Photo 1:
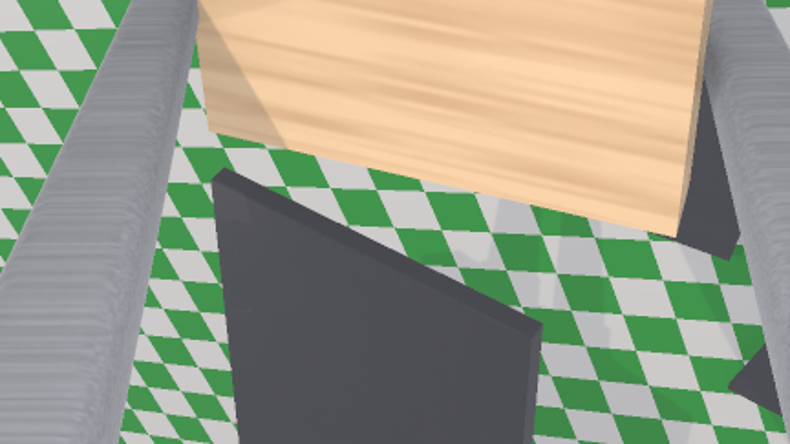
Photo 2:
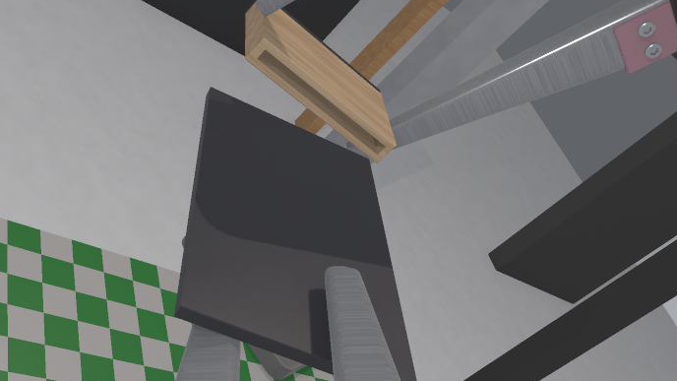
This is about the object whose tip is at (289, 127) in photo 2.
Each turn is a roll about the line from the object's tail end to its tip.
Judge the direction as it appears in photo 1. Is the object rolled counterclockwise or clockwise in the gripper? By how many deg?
29° counterclockwise

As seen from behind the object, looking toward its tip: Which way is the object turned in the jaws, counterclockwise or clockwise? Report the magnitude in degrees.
29° clockwise

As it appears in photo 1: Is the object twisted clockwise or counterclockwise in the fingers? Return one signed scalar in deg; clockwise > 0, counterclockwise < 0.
-29

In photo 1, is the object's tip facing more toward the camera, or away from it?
Toward
